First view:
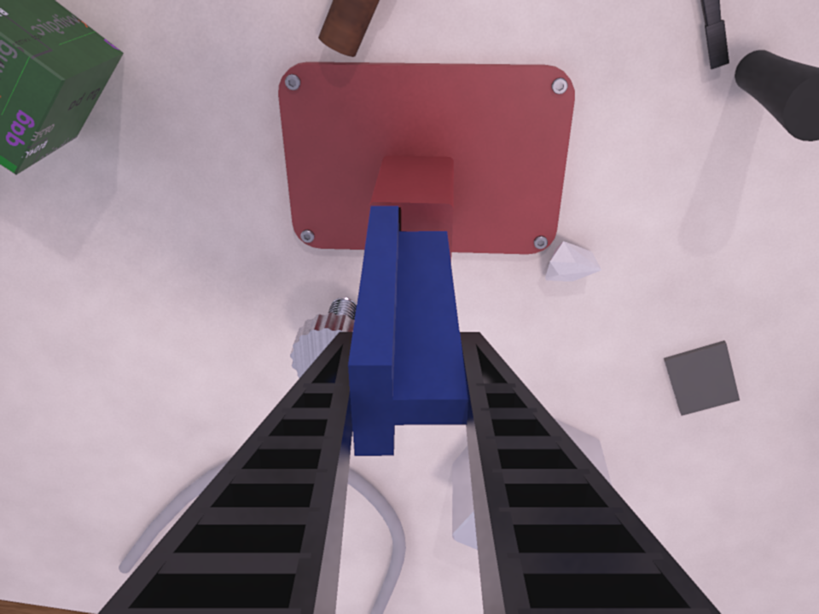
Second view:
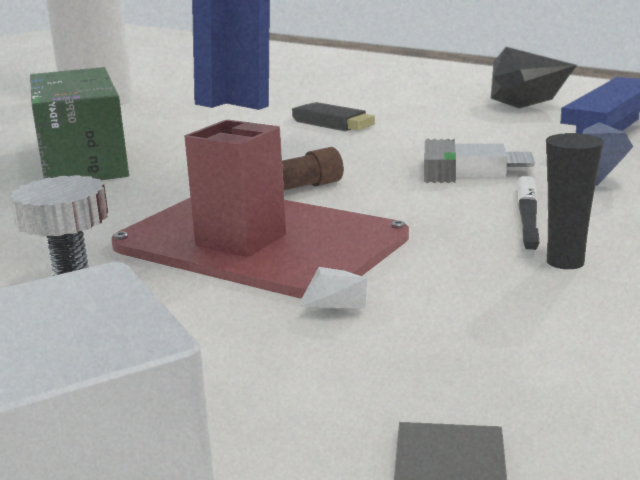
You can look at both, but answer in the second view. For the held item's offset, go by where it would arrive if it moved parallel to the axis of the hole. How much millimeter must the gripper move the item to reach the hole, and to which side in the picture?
2.7 mm to the left
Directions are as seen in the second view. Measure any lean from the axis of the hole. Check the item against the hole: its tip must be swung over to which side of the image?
Right
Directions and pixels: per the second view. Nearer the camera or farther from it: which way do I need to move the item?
Nearer the camera.
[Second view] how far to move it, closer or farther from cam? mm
closer, 3.3 mm
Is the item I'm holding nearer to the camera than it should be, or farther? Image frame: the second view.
It's farther than it should be.
